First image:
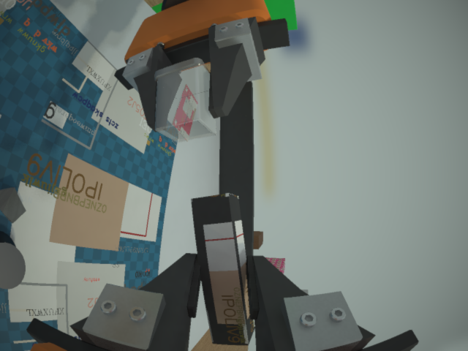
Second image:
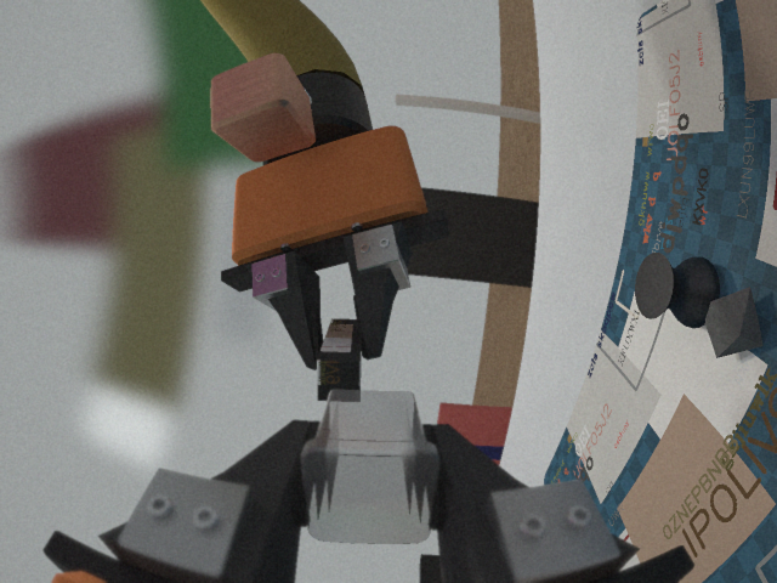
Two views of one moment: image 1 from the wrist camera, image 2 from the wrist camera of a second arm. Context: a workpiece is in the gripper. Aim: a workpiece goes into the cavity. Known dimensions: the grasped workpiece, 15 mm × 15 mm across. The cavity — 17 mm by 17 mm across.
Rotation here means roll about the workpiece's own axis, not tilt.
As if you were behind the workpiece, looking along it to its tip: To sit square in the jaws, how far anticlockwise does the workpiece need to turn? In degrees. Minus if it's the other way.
-17.2
